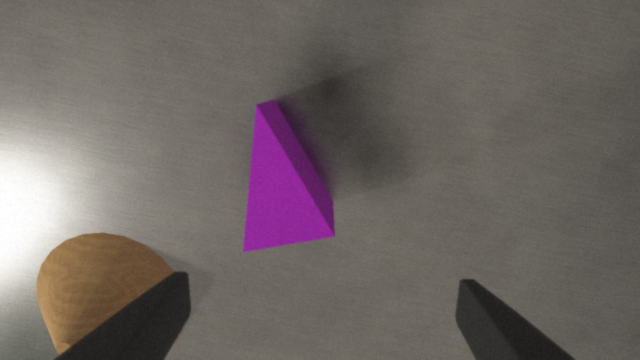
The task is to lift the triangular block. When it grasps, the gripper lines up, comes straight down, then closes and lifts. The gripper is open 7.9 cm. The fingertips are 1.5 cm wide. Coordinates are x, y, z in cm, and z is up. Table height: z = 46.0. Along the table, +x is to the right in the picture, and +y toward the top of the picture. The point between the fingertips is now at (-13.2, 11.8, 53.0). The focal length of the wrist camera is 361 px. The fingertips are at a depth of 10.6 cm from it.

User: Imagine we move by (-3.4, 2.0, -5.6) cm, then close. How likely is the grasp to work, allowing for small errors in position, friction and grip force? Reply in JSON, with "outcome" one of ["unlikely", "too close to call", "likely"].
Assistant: {"outcome": "likely"}

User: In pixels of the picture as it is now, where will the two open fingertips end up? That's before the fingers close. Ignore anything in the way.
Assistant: (155, 178) and (337, 182)

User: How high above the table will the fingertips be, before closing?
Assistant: 1.4 cm

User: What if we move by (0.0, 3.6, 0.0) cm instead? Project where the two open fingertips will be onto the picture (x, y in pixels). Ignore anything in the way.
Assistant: (177, 173) and (470, 179)

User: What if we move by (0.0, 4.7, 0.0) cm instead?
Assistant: (173, 133) and (475, 139)

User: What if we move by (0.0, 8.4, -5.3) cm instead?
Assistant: (220, 17) and (430, 20)
